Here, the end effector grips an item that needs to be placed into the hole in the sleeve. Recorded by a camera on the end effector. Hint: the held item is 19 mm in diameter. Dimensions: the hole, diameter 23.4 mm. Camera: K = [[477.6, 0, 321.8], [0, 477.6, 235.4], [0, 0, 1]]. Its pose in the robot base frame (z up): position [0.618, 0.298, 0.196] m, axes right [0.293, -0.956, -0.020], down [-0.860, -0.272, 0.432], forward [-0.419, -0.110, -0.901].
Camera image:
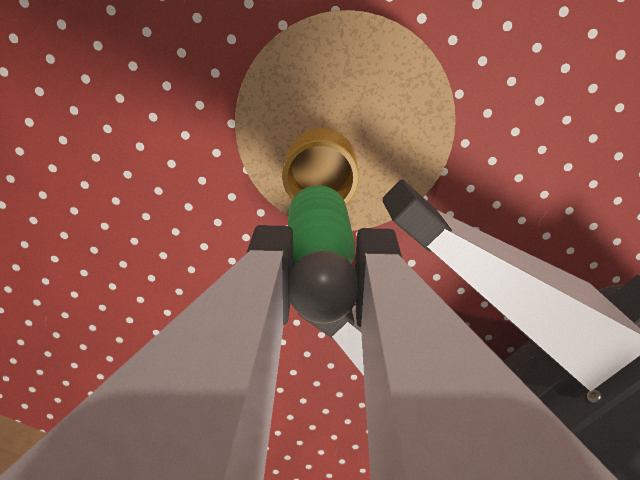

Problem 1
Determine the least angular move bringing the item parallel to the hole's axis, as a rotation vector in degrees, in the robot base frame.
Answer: [-3, -2, 0]
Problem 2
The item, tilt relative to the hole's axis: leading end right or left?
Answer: Left
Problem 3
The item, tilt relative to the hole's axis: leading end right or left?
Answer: Left
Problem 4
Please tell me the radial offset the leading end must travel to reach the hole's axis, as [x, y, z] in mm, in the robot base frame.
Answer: [5.5, 1.3, 0.0]
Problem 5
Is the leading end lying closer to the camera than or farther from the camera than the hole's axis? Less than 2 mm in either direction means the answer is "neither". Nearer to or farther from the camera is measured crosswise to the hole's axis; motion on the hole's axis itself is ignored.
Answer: Farther
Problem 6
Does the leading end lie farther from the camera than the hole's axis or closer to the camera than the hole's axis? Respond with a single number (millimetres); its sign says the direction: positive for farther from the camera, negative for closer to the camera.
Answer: +5.6
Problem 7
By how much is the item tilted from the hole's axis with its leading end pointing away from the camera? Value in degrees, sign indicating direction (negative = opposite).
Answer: +2
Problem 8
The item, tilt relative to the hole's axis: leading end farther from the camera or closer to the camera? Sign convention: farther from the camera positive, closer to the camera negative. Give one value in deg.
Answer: +2
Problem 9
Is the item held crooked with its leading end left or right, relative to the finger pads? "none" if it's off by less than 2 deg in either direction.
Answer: Left
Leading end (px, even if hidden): (317, 212)
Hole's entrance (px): (320, 178)
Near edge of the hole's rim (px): (322, 146)
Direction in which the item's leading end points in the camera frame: [-0.03, -0.41, 0.91]
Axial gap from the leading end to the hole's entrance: 18.1 mm
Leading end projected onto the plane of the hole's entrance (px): (319, 193)
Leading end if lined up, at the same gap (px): (319, 196)
